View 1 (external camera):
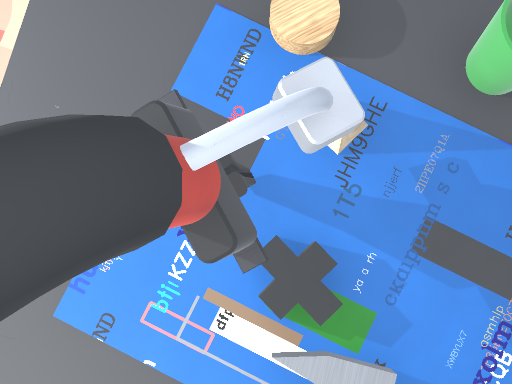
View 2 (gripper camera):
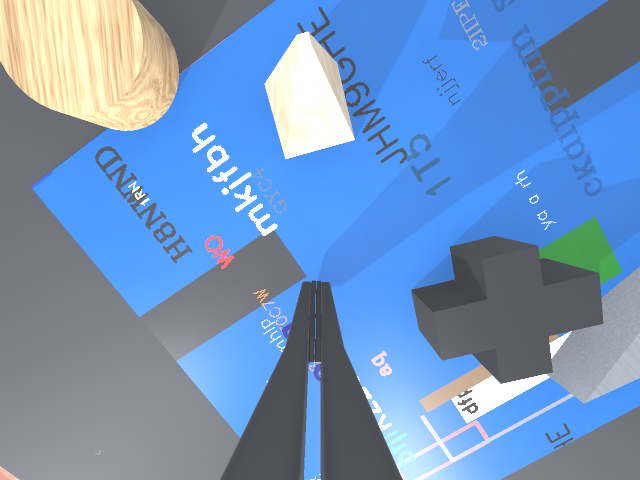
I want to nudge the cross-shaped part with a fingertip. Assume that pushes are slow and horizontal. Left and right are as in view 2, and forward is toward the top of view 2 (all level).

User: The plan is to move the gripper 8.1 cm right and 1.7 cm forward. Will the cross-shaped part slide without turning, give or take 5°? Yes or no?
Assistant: No
